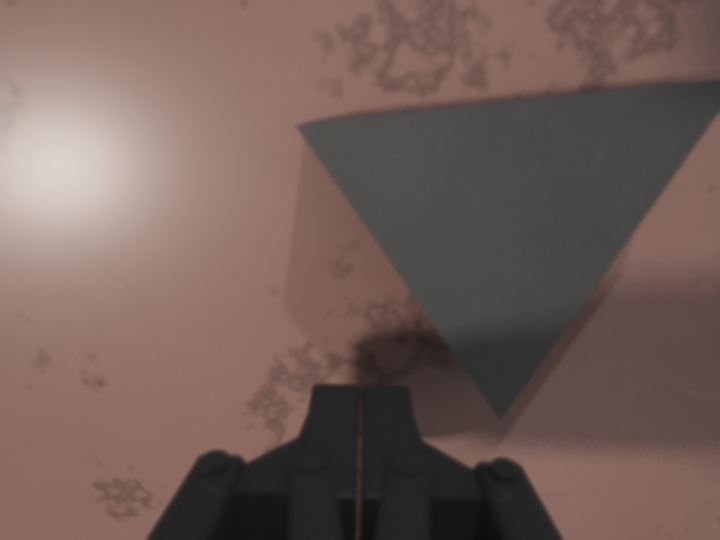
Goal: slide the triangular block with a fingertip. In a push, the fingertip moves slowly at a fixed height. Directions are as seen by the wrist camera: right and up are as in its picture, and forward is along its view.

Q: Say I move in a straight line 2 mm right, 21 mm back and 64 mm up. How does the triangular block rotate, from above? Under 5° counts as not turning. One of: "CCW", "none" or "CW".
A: CW

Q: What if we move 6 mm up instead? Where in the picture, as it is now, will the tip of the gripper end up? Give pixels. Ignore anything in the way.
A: [360, 405]

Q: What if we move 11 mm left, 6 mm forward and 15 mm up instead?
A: [313, 356]

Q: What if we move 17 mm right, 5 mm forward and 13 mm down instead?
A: [436, 481]
